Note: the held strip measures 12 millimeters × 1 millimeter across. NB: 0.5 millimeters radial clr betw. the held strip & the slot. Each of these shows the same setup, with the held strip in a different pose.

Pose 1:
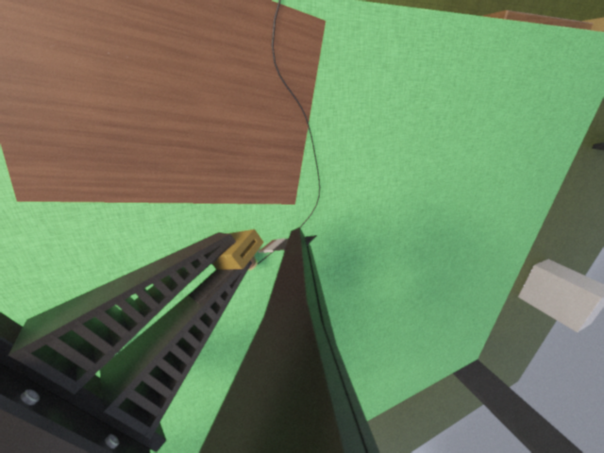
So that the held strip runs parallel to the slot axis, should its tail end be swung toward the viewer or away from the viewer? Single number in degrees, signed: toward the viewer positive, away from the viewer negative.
0

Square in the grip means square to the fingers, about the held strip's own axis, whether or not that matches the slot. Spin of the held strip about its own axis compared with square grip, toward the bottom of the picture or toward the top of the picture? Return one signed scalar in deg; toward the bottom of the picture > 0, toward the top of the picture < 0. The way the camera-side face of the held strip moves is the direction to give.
-12

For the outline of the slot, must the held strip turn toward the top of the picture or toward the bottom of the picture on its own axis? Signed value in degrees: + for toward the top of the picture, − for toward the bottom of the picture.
-12
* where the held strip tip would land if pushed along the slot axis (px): (254, 247)
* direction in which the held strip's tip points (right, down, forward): [-0.78, 0.11, 0.61]

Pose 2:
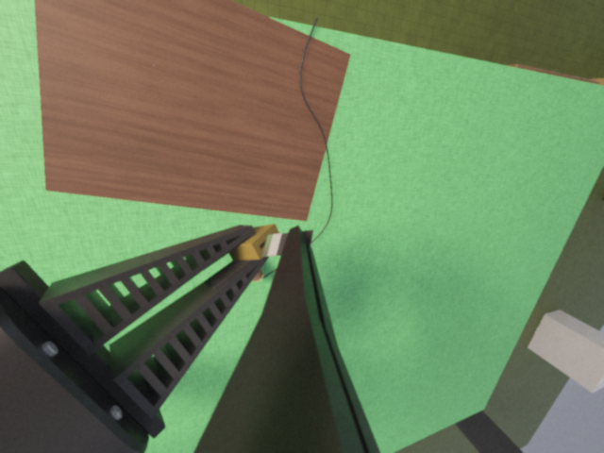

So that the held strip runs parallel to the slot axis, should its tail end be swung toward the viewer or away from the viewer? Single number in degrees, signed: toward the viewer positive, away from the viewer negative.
1

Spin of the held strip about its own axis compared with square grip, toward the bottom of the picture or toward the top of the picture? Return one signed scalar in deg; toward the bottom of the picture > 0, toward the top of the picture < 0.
24

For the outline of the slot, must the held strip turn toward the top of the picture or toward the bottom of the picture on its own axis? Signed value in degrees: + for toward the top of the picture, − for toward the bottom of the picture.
32
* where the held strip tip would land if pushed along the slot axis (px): (261, 246)
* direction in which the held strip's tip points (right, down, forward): [-0.79, 0.11, 0.61]

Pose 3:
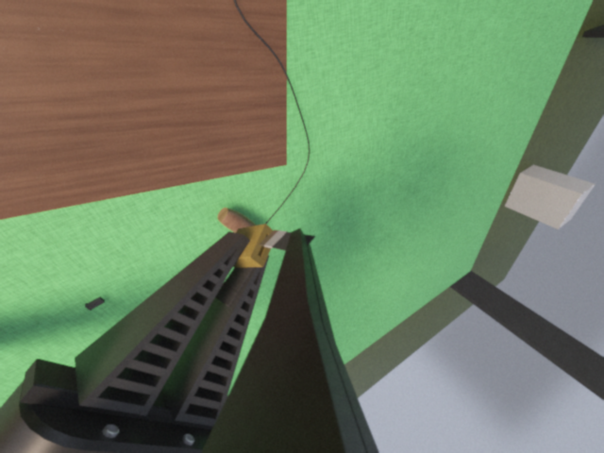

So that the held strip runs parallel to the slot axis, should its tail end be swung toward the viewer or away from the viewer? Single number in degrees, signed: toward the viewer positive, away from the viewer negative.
-6

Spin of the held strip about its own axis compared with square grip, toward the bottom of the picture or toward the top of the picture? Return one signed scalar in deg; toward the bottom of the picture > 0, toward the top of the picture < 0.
-1

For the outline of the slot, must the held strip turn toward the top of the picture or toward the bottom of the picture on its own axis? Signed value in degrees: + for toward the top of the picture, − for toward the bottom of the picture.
-16
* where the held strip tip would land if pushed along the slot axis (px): (265, 237)
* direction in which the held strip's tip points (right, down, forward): [-0.72, -0.08, 0.68]

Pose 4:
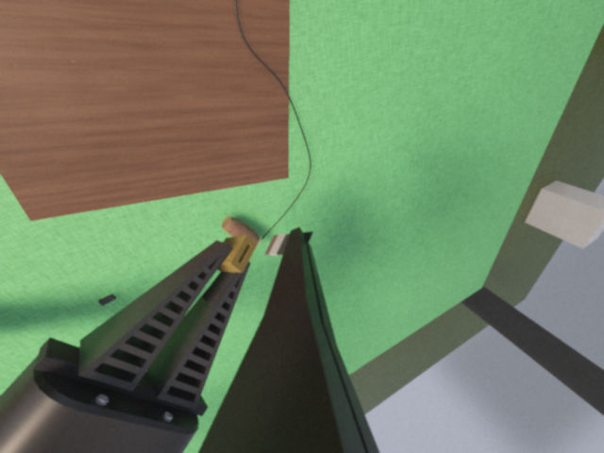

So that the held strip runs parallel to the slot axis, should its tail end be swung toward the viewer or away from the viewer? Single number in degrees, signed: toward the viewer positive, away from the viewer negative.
-6

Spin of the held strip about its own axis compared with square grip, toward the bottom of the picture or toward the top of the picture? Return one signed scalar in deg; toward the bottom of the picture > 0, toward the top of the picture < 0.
17

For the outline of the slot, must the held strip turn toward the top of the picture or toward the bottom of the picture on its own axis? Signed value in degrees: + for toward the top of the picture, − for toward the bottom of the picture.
3
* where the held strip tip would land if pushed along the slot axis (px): (240, 247)
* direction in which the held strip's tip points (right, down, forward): [-0.68, 0.09, 0.73]

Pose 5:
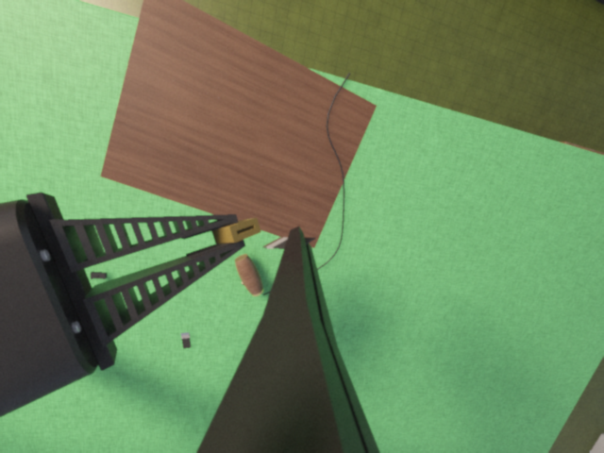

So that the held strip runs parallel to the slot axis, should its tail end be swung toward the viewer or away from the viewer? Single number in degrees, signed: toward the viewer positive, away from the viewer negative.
-7

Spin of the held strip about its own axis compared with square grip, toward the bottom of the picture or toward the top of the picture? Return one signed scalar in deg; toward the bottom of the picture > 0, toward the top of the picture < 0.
-16

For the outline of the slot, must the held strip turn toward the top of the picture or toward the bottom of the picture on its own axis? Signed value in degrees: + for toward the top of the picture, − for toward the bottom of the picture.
5
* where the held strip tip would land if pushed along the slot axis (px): (242, 244)
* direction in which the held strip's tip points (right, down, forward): [-0.63, 0.03, 0.77]

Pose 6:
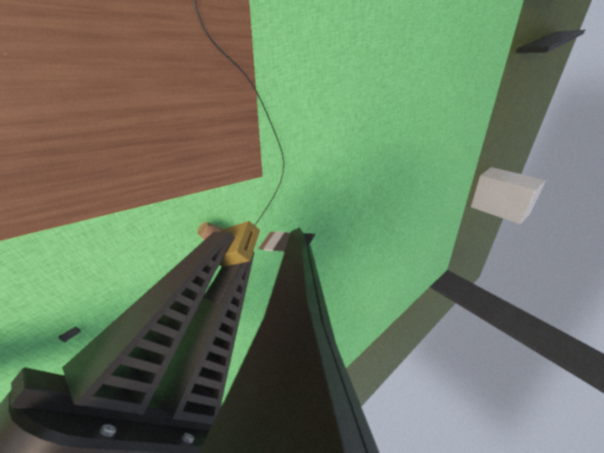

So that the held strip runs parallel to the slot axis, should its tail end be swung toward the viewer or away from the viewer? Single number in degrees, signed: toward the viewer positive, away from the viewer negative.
-6

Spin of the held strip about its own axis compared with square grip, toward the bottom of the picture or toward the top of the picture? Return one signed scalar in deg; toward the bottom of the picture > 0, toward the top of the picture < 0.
6

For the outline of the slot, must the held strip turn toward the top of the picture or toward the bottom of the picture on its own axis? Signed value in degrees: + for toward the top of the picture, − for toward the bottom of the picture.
-10
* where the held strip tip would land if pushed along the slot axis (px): (248, 244)
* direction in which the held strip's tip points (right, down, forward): [-0.79, -0.02, 0.61]

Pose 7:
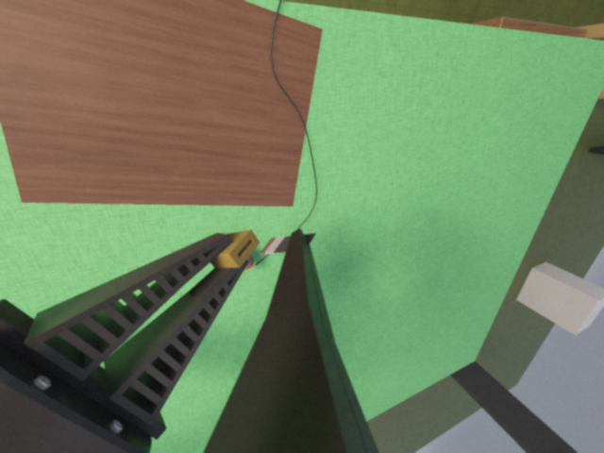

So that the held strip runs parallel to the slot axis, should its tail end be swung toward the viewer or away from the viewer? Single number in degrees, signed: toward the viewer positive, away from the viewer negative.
0

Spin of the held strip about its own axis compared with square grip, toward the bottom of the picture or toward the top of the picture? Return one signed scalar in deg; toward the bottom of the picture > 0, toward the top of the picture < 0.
0

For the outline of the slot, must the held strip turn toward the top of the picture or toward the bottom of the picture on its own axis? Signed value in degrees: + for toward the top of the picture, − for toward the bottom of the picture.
0
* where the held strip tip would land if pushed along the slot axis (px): (245, 247)
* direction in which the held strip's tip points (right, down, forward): [-0.78, 0.11, 0.61]

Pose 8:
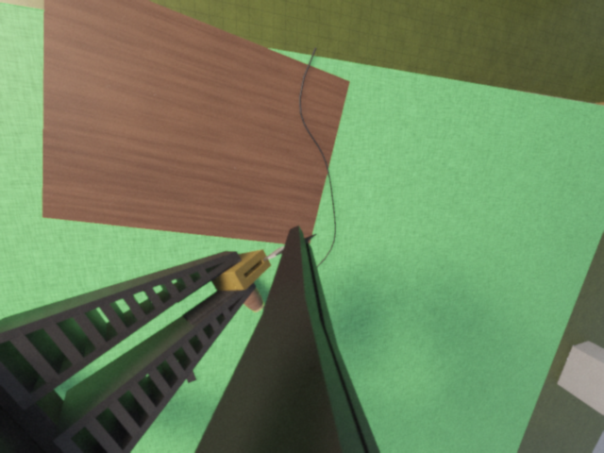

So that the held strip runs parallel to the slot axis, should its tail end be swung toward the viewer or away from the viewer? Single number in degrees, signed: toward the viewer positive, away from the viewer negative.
-4

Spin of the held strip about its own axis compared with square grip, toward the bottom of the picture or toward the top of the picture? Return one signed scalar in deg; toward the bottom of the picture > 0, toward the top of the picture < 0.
-16

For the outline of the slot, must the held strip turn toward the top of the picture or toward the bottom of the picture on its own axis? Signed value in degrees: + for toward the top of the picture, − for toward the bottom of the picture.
-3
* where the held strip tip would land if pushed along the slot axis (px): (270, 254)
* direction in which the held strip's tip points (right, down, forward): [-0.69, 0.31, 0.66]
